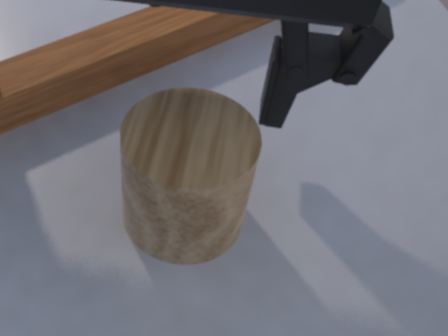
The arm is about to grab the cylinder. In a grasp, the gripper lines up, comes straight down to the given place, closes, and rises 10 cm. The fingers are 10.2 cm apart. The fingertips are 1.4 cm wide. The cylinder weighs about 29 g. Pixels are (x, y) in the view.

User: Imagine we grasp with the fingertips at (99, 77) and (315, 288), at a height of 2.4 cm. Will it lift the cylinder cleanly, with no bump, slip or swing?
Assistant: Yes.
